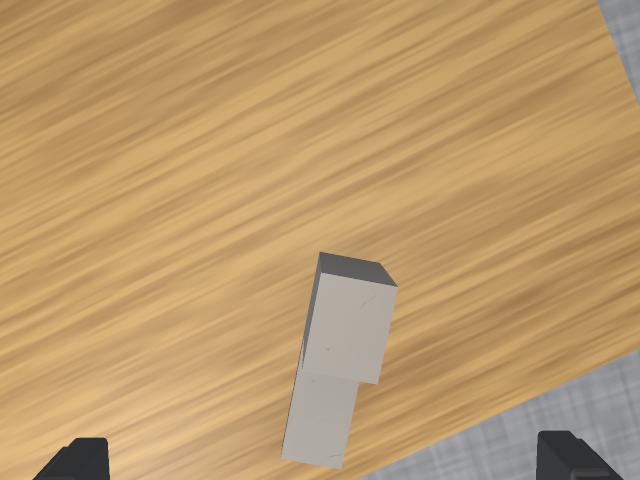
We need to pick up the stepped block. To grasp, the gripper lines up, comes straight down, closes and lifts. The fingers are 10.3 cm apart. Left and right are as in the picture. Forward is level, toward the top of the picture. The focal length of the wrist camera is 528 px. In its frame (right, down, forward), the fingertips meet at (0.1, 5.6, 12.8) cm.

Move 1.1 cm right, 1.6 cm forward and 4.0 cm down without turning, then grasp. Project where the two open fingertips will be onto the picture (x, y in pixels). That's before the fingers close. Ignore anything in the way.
(192, 353) and (520, 349)

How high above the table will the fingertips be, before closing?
6.0 cm

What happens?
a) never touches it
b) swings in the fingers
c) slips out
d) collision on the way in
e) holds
a
